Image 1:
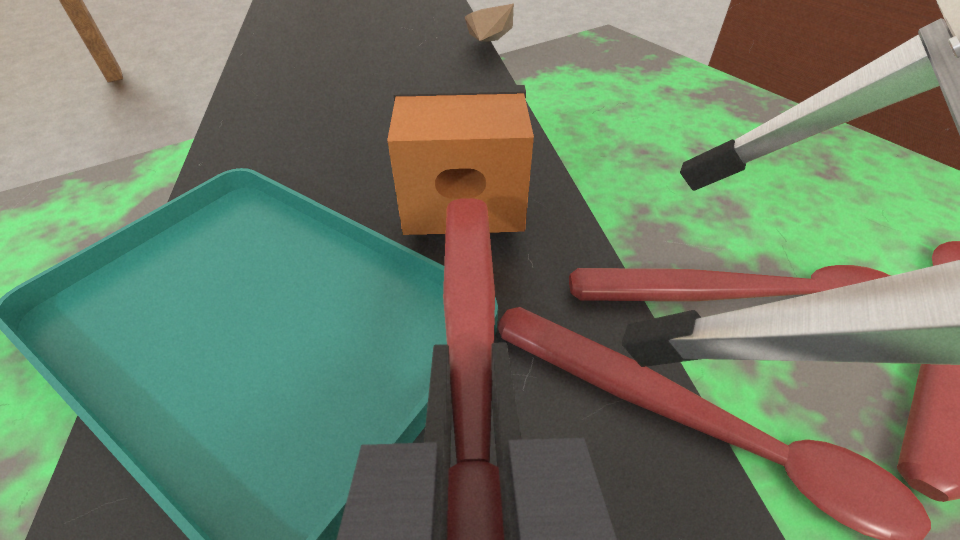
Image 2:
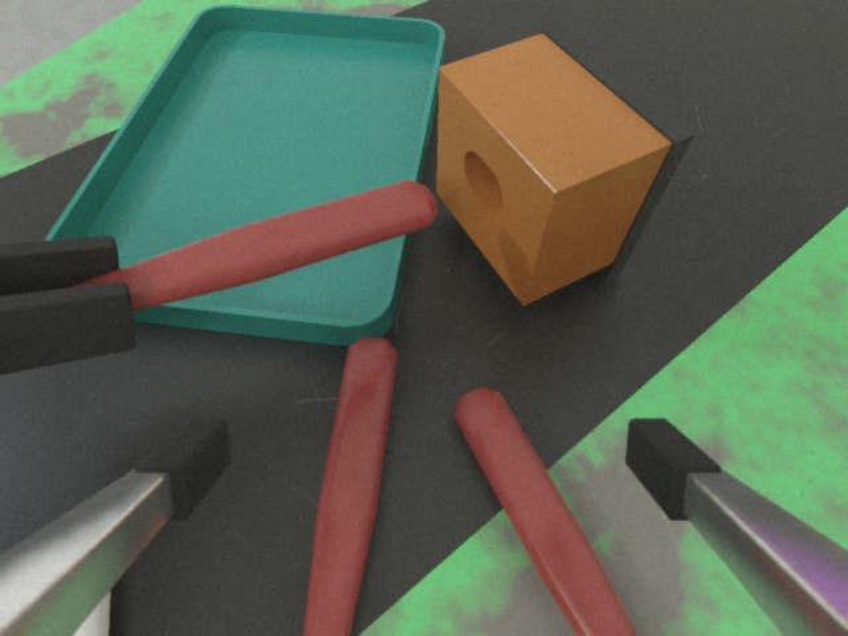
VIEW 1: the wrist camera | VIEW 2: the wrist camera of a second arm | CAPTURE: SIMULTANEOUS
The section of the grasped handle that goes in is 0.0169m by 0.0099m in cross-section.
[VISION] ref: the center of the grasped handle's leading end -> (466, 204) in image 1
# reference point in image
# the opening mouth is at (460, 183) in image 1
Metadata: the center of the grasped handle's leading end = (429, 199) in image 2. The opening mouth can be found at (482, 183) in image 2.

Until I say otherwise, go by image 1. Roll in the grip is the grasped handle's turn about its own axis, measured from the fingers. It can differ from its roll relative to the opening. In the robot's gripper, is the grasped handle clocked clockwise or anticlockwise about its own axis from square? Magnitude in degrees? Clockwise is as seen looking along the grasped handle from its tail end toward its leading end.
0°
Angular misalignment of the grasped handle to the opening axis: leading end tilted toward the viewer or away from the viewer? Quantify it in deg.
7° away
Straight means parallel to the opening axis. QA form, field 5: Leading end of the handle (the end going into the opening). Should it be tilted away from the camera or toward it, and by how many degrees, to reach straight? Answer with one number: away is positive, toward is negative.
-7°
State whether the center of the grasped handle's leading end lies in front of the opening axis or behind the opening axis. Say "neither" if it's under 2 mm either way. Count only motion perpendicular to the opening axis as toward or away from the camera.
In front
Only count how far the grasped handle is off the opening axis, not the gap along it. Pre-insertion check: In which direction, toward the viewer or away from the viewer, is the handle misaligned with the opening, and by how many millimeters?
Toward the viewer, 5.0 mm
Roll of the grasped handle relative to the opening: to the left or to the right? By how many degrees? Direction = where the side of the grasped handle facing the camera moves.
0°
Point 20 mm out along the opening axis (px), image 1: (461, 211)
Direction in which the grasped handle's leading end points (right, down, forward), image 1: [-0.02, -0.63, 0.78]
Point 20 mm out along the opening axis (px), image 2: (428, 204)
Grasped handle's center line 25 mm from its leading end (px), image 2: (353, 222)
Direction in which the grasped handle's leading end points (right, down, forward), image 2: [0.87, -0.34, 0.35]
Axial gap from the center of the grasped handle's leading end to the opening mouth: 21.2 mm
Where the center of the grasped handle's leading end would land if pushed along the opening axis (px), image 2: (488, 176)
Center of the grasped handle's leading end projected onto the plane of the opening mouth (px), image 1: (466, 174)
